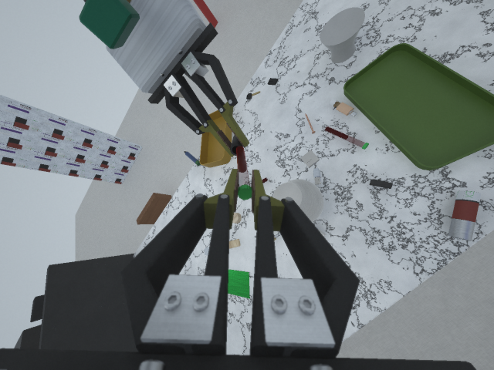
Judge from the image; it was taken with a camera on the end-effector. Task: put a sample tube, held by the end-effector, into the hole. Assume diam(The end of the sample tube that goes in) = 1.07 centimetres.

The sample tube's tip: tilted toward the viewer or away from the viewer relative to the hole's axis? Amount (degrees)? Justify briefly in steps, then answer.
Tip at (240, 149)
50 mm back along its center line: (242, 168)
If it were straight, that would be at (237, 167)
The difference has a component of 0.0 px toward the viewer
At about 0.8 px/mm, that's 0.0 / 0.8 = 0.0 mm
Its back end leans asin(0.0 / 50) = 0° that way
Final answer: 0°

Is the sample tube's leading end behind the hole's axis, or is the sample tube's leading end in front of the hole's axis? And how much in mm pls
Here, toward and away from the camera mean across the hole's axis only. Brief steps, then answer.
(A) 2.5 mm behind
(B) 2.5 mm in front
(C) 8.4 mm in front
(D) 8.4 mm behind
Tip at (240, 149), hole at (236, 150)
Gap along the axis ≈ 1.5 mm
Pushed straight in, it lands at (240, 148)
Its miss has a component of 1.7 px toward the viewer
Scale that way ≈ 0.69 px/mm
Offset = 1.7 / 0.69 = 2.5 mm
Final answer: B

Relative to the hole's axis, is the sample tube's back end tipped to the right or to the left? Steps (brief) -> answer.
Tip at (240, 149)
50 mm back along its center line: (242, 168)
If it were straight, that would be at (237, 167)
The difference has a component of 4.5 px to the right
At about 0.92 px/mm, that's 4.5 / 0.92 = 4.9 mm
Its back end leans asin(4.9 / 50) = 6° that way, so its tip points to the left
Final answer: Right

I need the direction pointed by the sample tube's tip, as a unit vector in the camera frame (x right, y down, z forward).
[-0.08, -0.59, 0.80]

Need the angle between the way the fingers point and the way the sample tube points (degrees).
10°

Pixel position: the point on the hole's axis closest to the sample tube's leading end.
(236, 150)
